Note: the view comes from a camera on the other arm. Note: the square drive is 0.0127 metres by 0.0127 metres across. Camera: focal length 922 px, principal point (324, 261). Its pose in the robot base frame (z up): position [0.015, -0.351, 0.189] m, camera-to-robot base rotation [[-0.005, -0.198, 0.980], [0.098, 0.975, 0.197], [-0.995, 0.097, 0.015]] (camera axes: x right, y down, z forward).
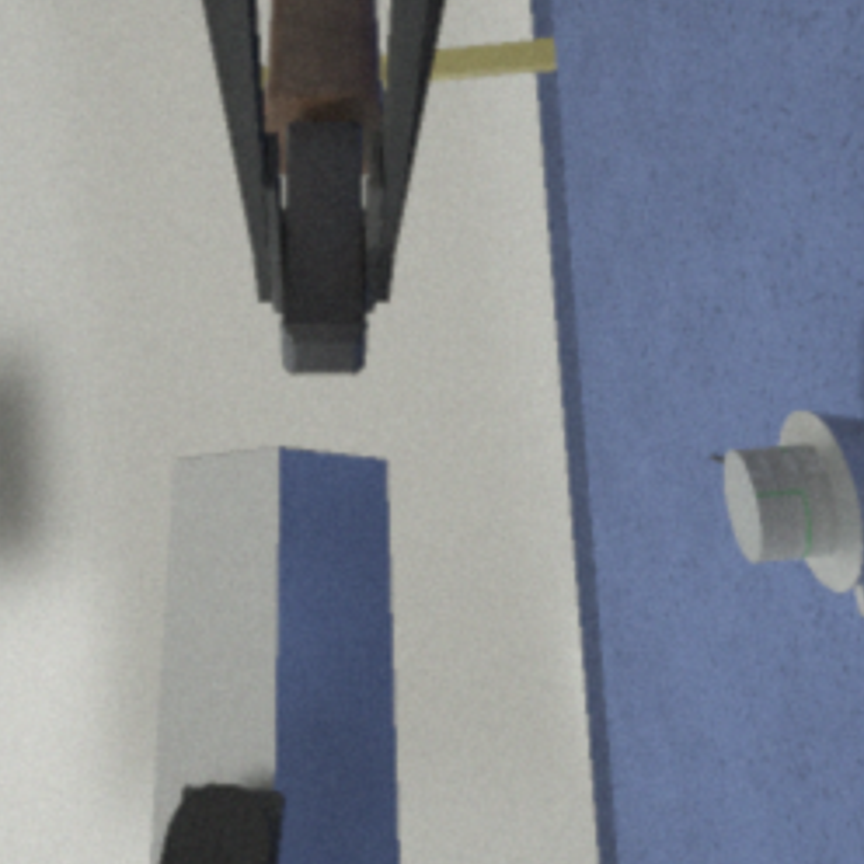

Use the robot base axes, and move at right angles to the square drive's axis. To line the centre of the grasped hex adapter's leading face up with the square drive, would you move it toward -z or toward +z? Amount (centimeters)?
0.55 cm -z
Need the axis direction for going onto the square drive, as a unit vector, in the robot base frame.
[0.76, -0.65, -0.07]
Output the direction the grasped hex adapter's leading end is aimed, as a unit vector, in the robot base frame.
[0.56, -0.82, -0.08]
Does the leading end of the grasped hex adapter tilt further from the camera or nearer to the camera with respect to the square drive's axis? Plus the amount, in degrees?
15° nearer
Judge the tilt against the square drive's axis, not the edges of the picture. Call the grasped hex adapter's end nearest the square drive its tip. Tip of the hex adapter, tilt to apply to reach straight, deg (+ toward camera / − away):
-15°
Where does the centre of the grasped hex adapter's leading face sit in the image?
(282, 469)
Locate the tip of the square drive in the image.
(323, 358)
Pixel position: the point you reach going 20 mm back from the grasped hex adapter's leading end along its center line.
(280, 629)
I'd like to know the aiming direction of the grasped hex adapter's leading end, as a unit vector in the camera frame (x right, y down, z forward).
[0.00, -0.92, 0.39]
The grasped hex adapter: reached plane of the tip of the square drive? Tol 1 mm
no
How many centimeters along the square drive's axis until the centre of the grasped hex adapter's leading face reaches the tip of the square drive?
1.74 cm
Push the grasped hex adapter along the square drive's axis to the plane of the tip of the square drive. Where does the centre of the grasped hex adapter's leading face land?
(285, 358)
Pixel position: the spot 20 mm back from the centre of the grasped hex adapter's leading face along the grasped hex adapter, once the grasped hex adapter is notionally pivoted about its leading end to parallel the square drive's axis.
(278, 623)
